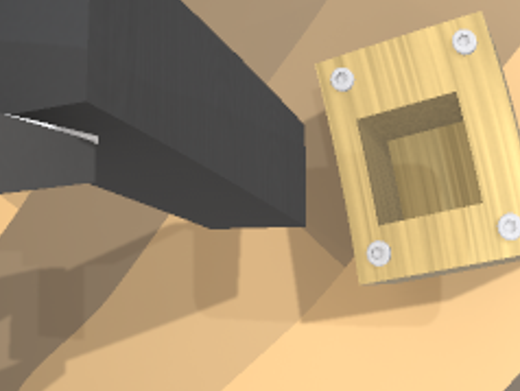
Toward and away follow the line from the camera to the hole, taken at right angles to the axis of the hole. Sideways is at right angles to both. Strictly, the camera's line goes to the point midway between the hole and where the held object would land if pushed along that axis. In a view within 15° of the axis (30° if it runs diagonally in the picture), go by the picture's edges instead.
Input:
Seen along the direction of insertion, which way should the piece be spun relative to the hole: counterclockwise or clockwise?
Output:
It should be spun counterclockwise.
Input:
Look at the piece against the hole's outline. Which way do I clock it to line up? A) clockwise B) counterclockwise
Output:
B
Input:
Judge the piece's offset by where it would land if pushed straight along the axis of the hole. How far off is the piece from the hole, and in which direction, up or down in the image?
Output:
17 mm down
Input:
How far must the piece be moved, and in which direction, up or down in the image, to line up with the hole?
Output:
17 mm up
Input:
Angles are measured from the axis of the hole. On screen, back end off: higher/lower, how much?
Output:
Higher, 7.3°
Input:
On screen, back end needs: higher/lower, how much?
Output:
Lower, 7.3°
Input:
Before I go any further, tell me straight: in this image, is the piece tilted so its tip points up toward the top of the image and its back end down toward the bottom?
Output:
No
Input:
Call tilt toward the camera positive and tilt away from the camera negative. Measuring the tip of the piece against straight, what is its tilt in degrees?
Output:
-3.9°
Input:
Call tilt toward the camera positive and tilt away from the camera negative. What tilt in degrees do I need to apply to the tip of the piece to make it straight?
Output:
+3.9°
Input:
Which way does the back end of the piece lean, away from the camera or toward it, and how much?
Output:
Toward the camera, 3.9 degrees.
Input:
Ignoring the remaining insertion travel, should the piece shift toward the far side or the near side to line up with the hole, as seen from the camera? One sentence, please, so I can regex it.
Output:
It should shift toward the near side.
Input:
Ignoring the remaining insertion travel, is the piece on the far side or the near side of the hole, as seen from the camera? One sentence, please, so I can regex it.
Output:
It is on the far side.
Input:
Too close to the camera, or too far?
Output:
Too far.
